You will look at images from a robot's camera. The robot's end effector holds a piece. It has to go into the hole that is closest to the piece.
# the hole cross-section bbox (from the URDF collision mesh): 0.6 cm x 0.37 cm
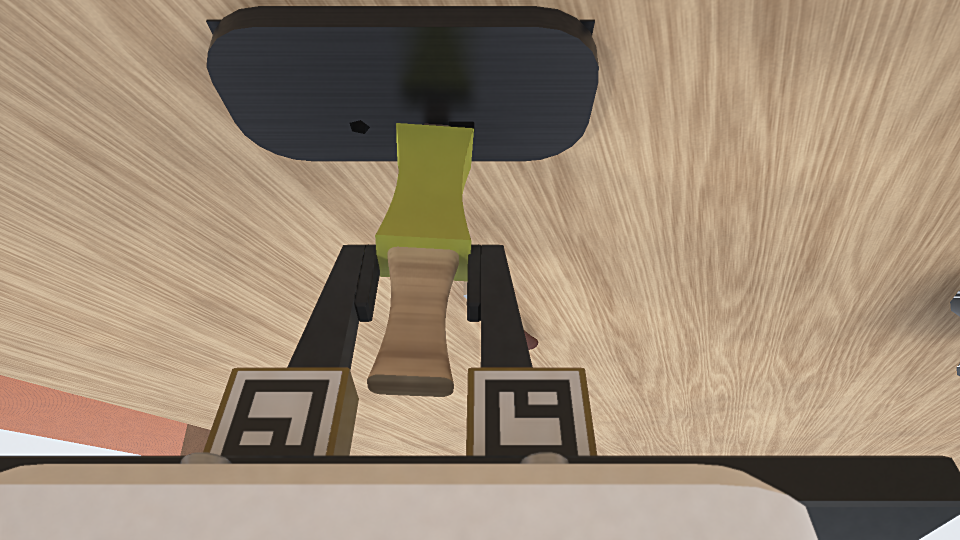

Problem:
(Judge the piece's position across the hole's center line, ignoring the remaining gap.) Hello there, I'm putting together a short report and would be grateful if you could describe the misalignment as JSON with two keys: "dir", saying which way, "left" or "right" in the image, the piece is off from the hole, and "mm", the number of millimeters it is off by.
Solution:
{"dir": "left", "mm": 5.7}
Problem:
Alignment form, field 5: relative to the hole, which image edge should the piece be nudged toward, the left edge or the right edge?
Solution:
Right edge
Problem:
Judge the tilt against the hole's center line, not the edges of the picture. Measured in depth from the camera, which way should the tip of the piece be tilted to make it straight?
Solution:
Toward the camera
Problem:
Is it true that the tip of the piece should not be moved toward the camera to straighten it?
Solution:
No
